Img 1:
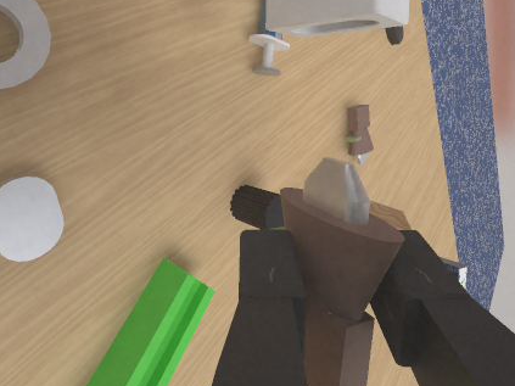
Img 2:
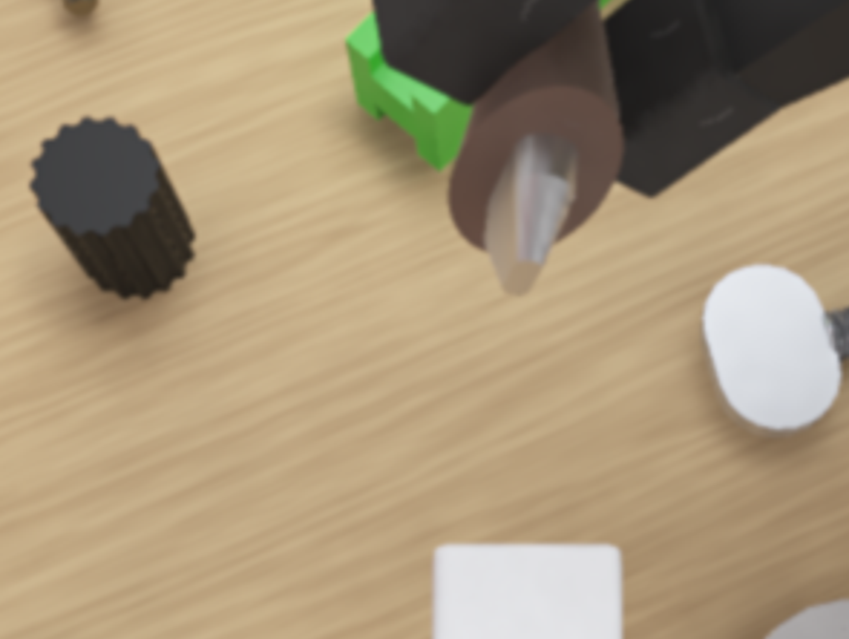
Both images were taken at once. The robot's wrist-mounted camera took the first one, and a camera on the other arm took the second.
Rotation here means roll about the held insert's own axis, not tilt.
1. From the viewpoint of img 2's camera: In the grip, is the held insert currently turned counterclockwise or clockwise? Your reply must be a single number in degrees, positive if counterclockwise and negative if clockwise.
31

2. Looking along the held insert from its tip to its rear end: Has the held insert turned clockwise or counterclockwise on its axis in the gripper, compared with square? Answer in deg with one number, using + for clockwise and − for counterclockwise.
-31

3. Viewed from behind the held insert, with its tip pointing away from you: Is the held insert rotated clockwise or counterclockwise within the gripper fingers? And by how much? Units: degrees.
clockwise, 31°

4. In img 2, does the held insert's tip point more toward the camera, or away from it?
toward

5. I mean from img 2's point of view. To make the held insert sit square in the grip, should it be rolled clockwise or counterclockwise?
clockwise
